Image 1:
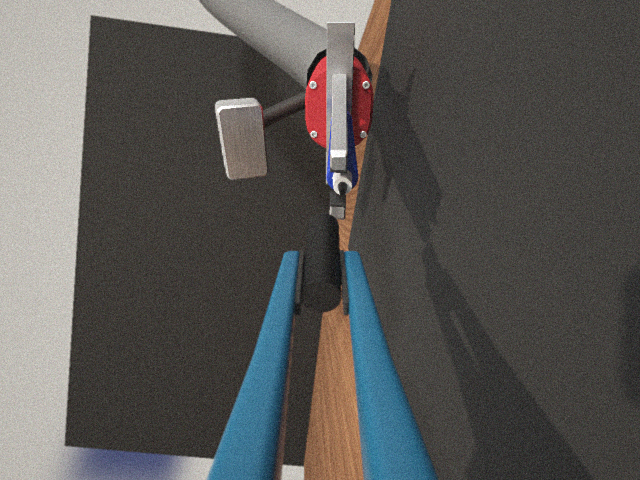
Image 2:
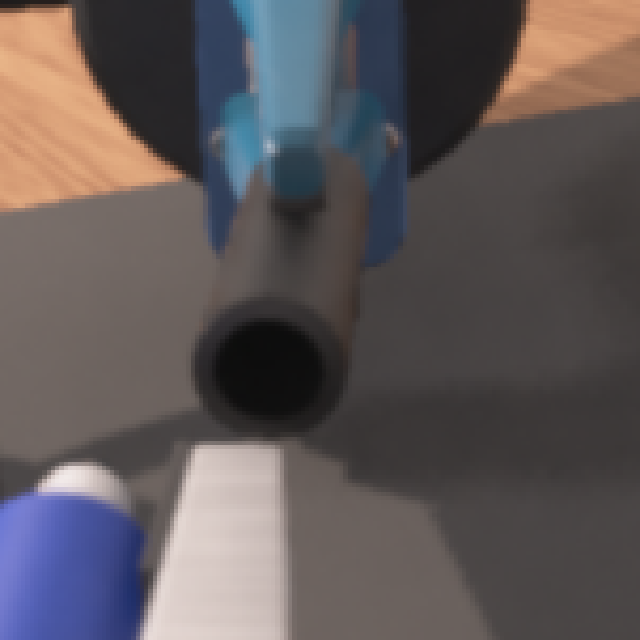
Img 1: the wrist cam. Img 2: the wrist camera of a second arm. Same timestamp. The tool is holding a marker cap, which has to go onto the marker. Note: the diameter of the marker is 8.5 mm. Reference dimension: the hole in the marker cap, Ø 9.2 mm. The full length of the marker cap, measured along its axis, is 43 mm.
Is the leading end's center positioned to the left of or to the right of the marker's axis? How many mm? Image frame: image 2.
right, 11.6 mm

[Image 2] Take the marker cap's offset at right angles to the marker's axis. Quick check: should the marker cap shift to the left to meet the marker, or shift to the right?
It should shift to the left.

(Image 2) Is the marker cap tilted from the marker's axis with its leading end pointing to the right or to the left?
left

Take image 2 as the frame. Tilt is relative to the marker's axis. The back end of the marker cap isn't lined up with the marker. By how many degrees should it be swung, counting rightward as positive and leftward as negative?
-2°

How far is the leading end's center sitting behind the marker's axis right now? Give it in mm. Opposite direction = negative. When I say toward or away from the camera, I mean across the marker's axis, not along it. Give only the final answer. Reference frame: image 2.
-11.0

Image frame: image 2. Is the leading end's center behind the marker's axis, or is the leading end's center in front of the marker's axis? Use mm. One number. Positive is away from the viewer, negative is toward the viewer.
-11.0
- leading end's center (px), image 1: [323, 226]
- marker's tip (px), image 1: [342, 192]
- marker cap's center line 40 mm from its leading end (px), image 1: [321, 290]
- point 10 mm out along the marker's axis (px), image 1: [342, 203]
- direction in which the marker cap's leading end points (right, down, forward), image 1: [0.03, -0.55, 0.84]
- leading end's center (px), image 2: [268, 370]
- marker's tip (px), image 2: [95, 472]
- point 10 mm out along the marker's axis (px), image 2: [112, 417]
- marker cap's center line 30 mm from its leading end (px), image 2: [297, 244]
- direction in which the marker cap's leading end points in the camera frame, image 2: [0.01, 0.33, -0.94]
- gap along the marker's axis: 2.7 mm
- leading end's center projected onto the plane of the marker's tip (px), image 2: [266, 384]
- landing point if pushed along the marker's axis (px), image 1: [323, 223]

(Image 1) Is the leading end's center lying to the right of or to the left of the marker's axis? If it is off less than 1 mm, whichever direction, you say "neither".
left

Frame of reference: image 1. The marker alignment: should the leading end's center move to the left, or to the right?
right
